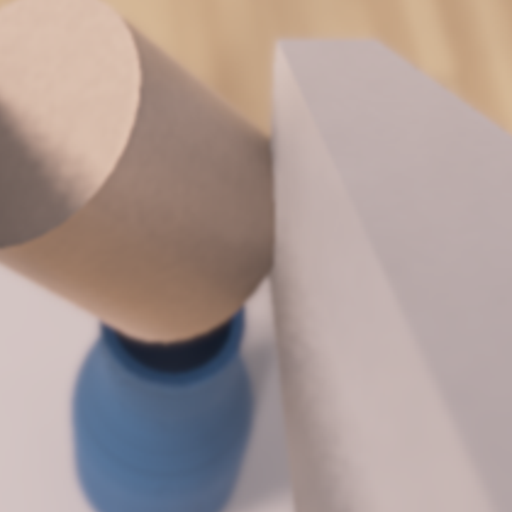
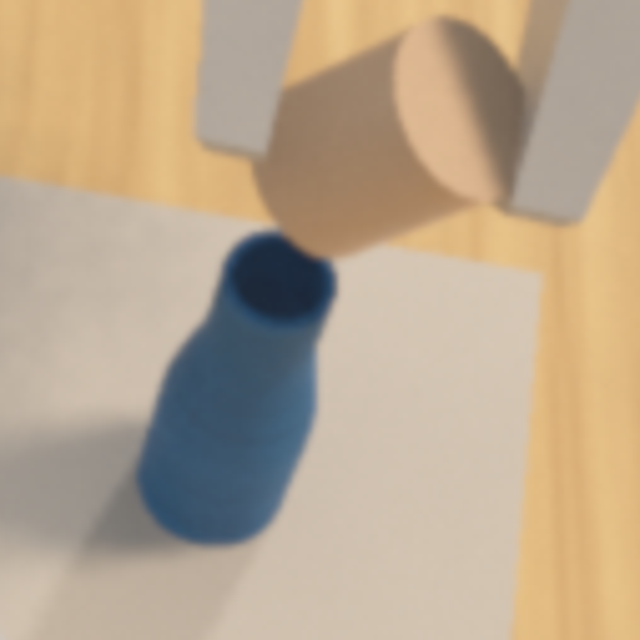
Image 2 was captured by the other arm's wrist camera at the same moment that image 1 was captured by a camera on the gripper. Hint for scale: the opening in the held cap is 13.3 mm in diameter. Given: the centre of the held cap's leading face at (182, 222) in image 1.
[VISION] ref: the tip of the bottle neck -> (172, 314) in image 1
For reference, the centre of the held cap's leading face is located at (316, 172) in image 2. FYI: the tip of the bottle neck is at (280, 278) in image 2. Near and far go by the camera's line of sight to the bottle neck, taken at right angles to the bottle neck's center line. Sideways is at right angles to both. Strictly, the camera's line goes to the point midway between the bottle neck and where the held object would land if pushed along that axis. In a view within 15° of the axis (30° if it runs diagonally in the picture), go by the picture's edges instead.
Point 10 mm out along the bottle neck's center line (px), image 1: (177, 271)
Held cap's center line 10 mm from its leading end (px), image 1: (104, 170)
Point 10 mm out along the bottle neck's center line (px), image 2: (297, 227)
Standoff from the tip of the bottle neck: 20 mm
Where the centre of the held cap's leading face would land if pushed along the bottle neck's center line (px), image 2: (280, 278)
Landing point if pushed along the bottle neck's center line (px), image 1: (172, 314)
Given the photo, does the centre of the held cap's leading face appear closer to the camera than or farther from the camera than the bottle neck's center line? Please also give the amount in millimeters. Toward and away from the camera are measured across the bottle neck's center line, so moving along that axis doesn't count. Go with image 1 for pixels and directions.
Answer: 0 mm
